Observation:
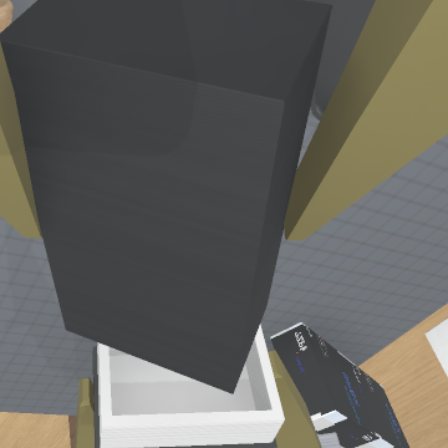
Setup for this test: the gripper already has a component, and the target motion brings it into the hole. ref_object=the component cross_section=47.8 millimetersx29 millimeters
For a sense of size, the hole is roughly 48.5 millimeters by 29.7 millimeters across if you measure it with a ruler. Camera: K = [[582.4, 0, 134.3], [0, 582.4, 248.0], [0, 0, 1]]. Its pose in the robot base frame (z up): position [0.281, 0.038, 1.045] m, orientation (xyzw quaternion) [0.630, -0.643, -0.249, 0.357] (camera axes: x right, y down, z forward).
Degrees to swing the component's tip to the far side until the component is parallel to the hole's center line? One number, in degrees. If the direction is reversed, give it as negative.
-2.9

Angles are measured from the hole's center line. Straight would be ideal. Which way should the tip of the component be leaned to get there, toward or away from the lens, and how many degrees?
Toward the lens, 2.9°

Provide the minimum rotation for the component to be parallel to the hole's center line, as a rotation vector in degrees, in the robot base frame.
[0, 0, -7]

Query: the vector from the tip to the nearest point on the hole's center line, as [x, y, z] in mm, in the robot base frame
[-0.2, -9.5, -0.1]

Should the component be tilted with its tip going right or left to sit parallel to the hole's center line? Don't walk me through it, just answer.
Left

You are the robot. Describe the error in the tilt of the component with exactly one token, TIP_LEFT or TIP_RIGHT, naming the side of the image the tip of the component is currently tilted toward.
TIP_RIGHT

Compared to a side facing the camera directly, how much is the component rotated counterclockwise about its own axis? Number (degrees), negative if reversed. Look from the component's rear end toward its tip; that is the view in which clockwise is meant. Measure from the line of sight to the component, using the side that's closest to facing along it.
-23.2

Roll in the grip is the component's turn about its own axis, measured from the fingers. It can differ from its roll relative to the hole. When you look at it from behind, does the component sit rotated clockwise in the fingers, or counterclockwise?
clockwise

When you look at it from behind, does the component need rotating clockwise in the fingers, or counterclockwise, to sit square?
counterclockwise

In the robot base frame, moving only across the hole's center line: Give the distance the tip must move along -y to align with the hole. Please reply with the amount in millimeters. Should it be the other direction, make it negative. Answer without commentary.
+9.5

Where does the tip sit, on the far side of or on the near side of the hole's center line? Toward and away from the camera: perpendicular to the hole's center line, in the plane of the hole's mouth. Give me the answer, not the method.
Near side

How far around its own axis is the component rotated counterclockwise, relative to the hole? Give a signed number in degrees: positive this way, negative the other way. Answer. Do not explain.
-28.8

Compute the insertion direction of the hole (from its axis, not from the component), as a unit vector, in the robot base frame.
[-1.00, 0.02, 0.05]
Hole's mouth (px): (186, 368)
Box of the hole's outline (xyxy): [108, 328, 272, 415]
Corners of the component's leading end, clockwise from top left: (112, 255), (266, 306), (233, 394), (65, 330)
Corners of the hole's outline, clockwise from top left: (108, 331), (252, 328), (272, 410), (111, 415)
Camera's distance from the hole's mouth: 18.8 cm
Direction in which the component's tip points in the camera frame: [0.05, 0.65, 0.76]
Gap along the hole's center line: 29.0 mm
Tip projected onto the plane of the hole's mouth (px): (157, 372)
